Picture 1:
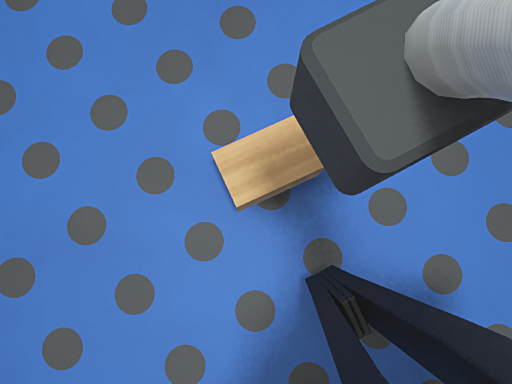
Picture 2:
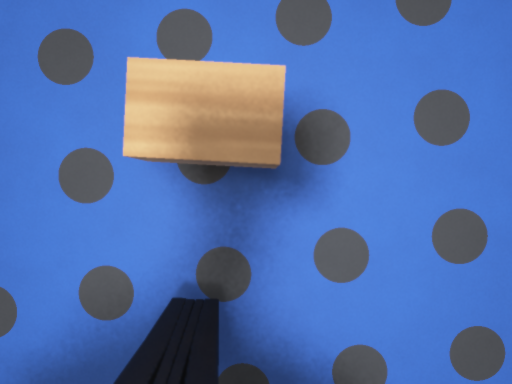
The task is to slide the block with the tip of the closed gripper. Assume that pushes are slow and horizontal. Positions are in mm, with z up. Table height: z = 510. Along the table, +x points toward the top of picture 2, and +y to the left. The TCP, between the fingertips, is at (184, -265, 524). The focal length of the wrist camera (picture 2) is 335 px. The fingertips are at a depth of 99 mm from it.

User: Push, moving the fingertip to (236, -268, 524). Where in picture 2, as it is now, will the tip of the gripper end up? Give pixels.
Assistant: (206, 143)

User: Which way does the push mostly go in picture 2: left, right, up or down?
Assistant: up

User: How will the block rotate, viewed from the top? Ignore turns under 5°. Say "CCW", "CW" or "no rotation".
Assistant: no rotation

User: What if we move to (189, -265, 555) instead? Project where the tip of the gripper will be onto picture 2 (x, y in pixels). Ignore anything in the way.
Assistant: (167, 357)
